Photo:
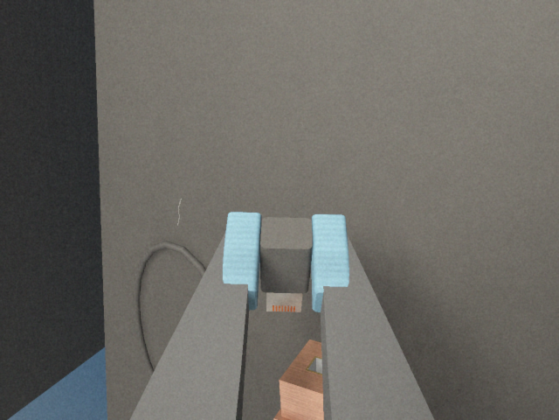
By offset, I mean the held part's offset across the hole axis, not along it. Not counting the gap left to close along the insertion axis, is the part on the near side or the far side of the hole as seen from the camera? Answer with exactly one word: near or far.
far
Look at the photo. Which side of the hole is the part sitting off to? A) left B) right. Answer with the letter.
A
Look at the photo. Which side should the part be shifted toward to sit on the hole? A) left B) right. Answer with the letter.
B
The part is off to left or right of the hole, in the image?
Left
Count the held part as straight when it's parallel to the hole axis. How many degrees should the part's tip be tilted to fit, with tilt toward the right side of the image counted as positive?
4°
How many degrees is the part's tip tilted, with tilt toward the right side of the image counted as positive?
-4°
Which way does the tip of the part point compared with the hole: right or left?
Left
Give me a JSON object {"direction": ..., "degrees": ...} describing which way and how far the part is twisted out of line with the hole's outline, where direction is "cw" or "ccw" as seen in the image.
{"direction": "ccw", "degrees": 26}
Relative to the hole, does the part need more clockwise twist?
Yes.
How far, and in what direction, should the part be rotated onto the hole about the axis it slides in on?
26 degrees clockwise
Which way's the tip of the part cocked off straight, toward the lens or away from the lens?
Away
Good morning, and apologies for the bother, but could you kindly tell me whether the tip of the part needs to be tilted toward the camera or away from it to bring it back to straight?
Toward
